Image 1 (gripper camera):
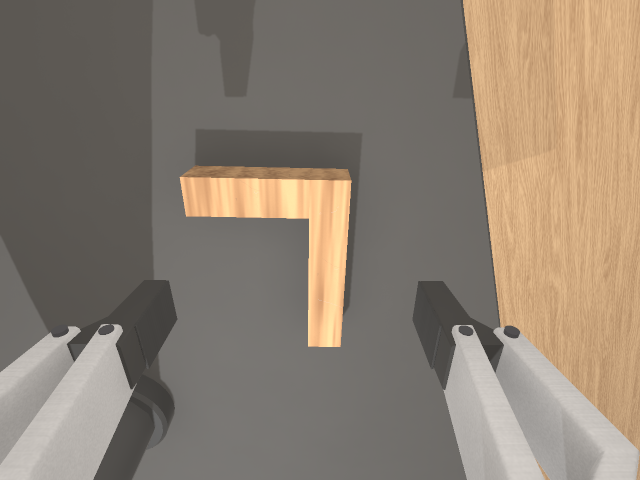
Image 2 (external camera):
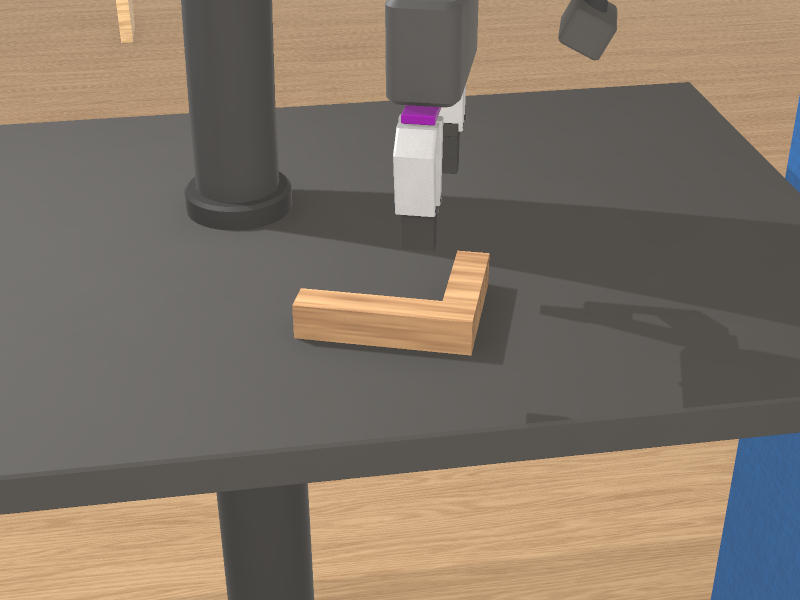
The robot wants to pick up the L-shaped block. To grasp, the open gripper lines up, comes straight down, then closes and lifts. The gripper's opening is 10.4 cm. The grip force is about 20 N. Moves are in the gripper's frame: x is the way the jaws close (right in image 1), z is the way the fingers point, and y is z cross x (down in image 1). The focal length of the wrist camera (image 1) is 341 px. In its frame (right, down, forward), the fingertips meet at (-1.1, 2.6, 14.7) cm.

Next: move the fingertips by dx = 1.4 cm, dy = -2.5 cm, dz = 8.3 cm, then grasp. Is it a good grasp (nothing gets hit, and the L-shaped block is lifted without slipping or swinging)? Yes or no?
No

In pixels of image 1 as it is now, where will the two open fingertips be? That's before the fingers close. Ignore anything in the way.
(241, 187) and (409, 188)

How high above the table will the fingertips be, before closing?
1.5 cm
